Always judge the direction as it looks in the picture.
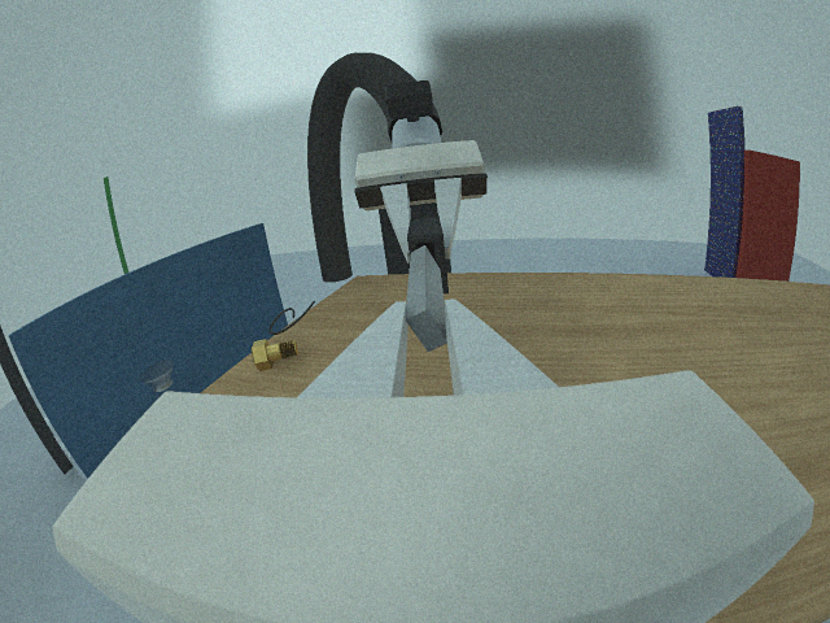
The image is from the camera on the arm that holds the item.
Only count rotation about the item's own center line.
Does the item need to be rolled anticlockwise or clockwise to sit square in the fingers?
clockwise
